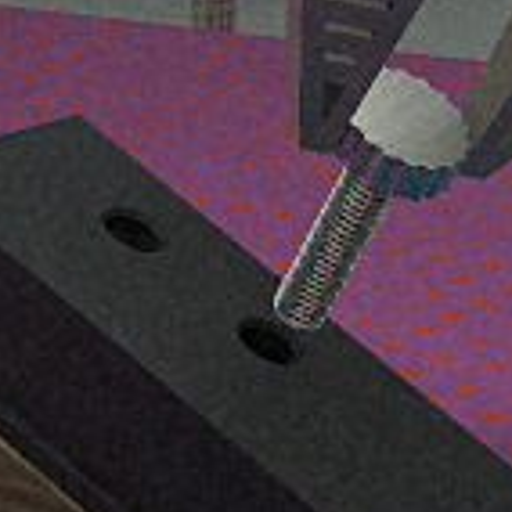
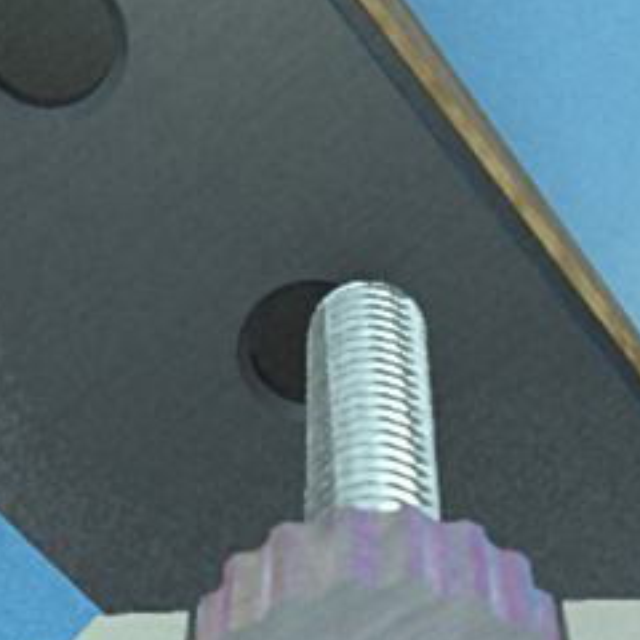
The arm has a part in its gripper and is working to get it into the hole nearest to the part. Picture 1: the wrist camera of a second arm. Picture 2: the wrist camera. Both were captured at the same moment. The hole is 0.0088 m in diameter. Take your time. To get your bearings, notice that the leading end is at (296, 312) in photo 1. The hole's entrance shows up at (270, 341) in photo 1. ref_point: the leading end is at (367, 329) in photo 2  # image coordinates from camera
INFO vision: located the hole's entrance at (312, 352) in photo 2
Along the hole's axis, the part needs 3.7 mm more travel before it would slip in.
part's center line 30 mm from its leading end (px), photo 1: (382, 160)
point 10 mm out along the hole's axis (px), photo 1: (298, 286)
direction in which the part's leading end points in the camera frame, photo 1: [-0.39, 0.53, 0.75]
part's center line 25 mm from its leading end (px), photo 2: (374, 564)
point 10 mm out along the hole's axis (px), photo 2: (320, 411)
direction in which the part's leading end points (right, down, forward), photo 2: [-0.02, -0.64, 0.77]
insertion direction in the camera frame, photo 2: [-0.08, -0.50, 0.86]
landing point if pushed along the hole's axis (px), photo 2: (363, 310)
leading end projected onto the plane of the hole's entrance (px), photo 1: (286, 332)

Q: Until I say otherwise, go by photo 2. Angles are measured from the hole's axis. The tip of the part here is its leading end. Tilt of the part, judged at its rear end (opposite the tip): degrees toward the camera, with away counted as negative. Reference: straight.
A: -9°

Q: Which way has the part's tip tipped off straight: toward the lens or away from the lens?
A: Toward the lens, by 9°.

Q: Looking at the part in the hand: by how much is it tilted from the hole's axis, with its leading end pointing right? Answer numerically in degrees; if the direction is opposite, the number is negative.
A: 5

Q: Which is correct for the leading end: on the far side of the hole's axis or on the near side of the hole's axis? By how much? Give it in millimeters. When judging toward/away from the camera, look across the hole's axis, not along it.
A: near side, 2.5 mm

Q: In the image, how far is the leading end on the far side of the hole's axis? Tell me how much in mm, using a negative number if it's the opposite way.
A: -2.5

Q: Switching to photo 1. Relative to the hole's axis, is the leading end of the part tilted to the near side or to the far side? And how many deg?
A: far side, 10 degrees

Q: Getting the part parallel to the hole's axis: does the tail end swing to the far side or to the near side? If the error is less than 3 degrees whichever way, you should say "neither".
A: far side
